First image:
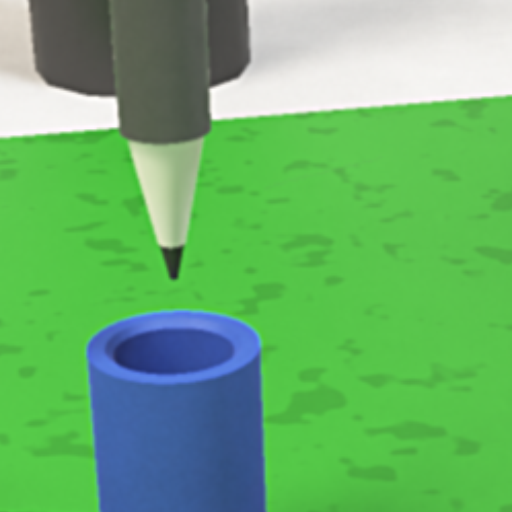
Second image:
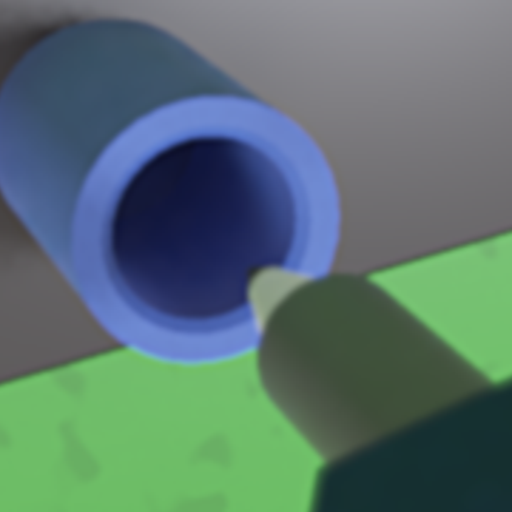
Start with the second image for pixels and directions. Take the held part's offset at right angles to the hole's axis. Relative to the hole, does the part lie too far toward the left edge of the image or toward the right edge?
It lies too far toward the right edge.
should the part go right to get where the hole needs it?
no
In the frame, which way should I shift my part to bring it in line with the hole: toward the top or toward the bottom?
top
